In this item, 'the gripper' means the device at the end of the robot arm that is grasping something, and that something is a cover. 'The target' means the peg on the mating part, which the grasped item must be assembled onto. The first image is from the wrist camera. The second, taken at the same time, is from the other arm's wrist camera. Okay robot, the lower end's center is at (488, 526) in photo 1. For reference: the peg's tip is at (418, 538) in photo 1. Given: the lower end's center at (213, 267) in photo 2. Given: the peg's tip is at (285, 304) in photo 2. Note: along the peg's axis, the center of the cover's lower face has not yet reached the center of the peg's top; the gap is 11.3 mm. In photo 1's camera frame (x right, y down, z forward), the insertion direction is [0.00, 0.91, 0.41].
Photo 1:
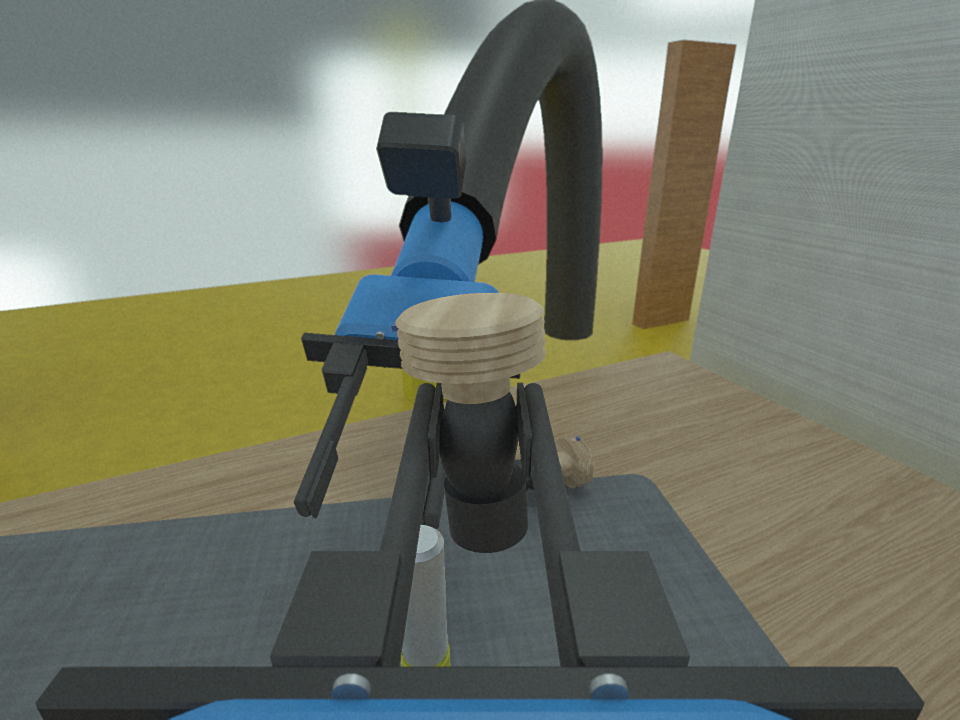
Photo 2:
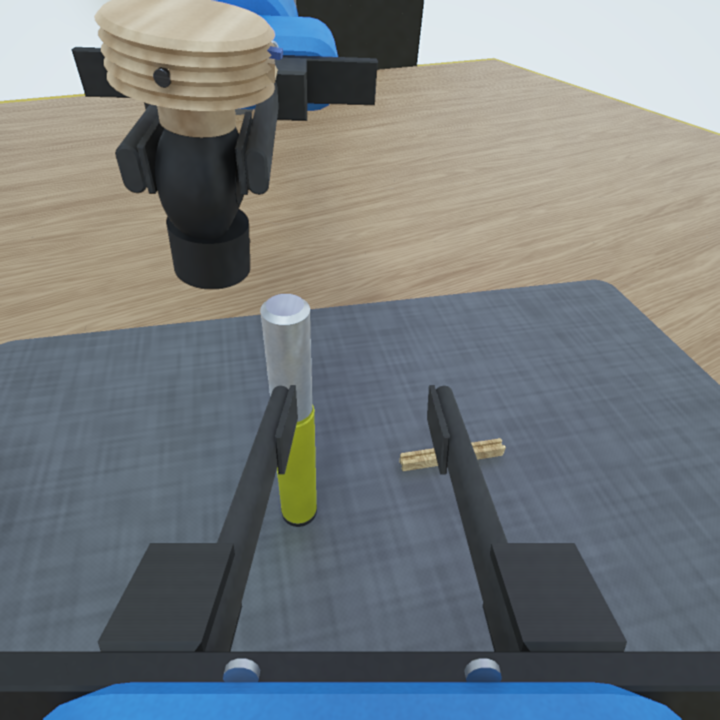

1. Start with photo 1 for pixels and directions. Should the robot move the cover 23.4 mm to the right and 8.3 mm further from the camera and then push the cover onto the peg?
Not yet. That move goes the wrong way. Tilt the cover's top 4° to the right and 4° nearer to the camera, pivoting on its lower end. Move the cover 23.4 mm to the left and 8.3 mm further from the camera. Then guide it straight on.
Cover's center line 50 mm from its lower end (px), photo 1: (475, 382)
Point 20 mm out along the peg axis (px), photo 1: (415, 491)
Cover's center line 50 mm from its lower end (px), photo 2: (197, 113)
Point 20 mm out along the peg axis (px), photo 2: (281, 254)
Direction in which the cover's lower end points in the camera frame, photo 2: [-0.14, 0.68, 0.72]
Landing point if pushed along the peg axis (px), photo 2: (217, 294)
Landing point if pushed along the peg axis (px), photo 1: (488, 553)
